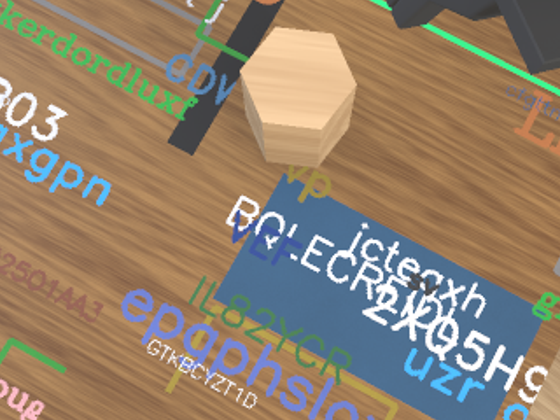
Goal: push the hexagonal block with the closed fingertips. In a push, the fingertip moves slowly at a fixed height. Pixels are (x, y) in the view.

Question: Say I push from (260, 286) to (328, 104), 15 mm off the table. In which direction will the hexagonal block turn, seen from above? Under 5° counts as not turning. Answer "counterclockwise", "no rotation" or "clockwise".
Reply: counterclockwise
